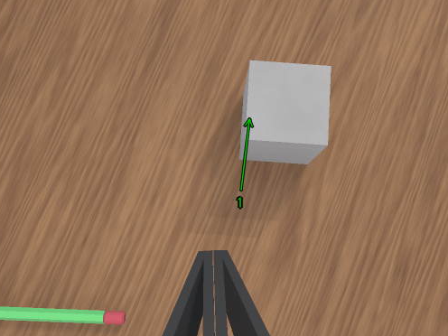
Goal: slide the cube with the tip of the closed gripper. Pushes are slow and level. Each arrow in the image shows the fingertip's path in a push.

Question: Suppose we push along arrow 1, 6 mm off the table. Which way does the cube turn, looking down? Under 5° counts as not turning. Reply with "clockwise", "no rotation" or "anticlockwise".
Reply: clockwise

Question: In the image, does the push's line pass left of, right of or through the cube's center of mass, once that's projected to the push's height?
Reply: Left of it

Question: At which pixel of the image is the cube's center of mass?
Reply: (281, 116)

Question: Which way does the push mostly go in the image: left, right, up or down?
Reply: up

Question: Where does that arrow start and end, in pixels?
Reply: From (241, 190) to (249, 118)
